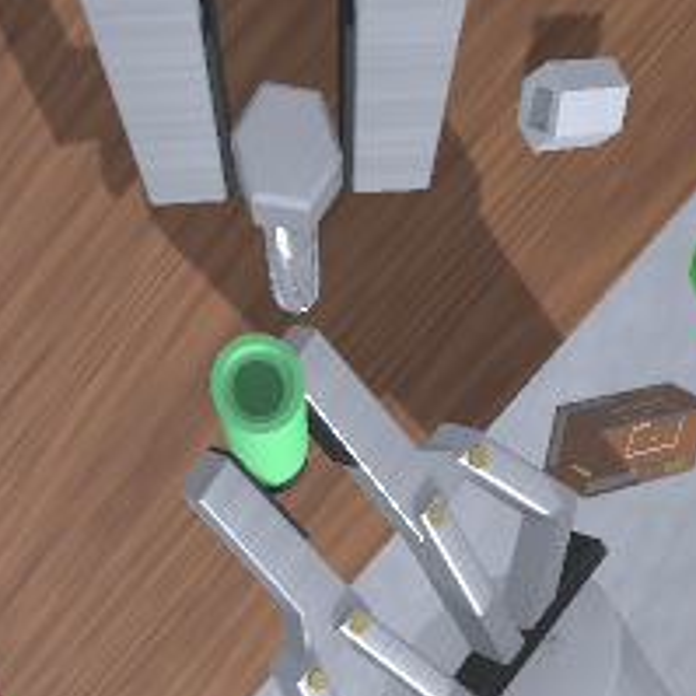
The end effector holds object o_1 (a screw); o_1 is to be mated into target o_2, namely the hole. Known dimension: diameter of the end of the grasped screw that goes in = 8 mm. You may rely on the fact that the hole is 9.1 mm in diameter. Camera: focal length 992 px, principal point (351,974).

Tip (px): (295,286)
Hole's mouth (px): (257,384)
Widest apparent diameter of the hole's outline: 57 px
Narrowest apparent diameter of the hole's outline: 52 px
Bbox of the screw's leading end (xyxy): [272, 259, 318, 313]
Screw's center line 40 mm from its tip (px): (287,161)
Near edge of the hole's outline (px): (261,412)
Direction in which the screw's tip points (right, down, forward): [-0.03, -0.28, 0.96]
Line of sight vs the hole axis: 22°
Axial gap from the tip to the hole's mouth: 6.1 mm
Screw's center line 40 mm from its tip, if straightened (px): (284,117)
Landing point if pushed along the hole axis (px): (296,305)

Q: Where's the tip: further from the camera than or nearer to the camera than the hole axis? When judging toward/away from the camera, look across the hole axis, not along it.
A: Further

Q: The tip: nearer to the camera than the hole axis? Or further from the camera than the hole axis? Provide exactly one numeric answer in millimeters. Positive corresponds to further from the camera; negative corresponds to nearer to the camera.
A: 11.7

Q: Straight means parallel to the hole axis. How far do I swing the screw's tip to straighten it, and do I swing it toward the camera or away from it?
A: 7°, toward the camera

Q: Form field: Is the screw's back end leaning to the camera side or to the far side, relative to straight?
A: The back end leans 7° to the camera side.
